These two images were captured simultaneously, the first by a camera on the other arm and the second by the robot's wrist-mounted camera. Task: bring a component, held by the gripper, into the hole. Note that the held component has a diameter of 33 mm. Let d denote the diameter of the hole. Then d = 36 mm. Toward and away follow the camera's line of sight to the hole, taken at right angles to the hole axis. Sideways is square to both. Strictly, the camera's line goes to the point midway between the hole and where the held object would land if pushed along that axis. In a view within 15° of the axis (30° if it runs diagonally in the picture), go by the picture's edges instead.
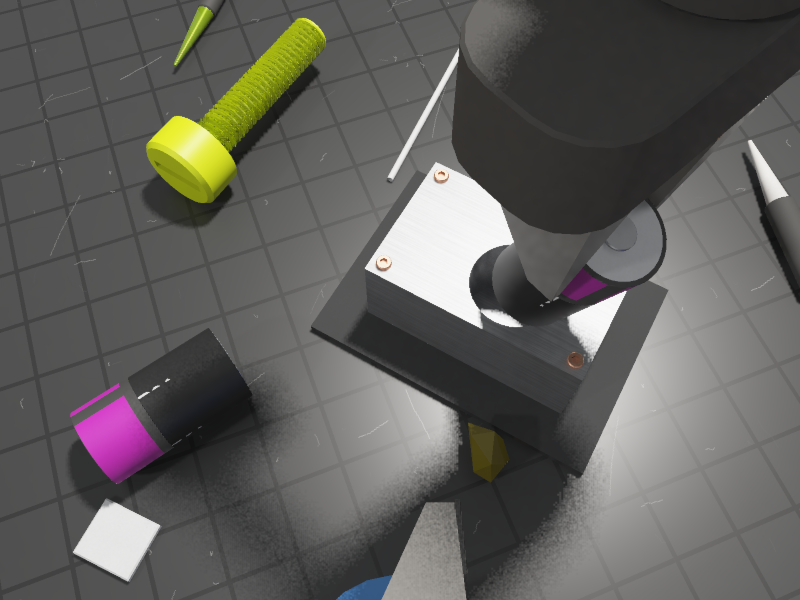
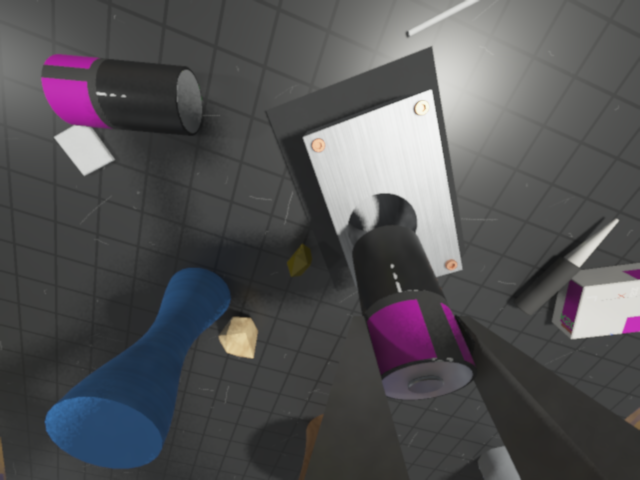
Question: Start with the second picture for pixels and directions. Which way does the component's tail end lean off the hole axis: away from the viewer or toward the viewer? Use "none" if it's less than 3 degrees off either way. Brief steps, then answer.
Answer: If it were straight, the component would be seen about 29° from end-on
It's seen about 47° from end-on
Its tail end leans 47 - 29 = 18° away from the viewer, so its tip points toward the viewer
=> away
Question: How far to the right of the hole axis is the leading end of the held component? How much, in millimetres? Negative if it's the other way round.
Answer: -3.7
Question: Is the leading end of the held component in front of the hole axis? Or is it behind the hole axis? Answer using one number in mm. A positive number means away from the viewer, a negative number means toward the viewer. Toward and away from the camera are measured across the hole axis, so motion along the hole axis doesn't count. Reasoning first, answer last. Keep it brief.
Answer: The second picture: tip at (385, 251), hole at (382, 226)
The first picture: tip at (533, 282), hole at (514, 284)
Let g be the gap along the axis, d the offset away from the second picture's camera, and s the offset to the right in the second picture
s ≈ -3.7 mm
In the second picture it looks 11.1 mm out along the axis: 0.42 g + 0.91 d + 0.03 s = 11.1
In the first picture it looks 2.6 mm out along the axis: 0.47 g - 0.02 d + 0.88 s = 2.6
Solving: g = 12.7 mm, d = 6.4 mm
=> 6.4
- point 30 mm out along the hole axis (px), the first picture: (526, 246)
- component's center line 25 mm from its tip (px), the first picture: (563, 265)
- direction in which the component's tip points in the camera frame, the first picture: [-0.25, 0.23, 0.94]
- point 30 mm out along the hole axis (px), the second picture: (396, 253)
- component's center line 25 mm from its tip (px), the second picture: (398, 293)
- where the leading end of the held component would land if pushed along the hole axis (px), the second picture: (380, 240)
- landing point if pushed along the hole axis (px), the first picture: (528, 297)
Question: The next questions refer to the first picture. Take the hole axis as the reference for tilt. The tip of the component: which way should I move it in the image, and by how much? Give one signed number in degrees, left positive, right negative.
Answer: -17°
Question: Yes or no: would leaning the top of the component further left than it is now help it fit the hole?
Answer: yes
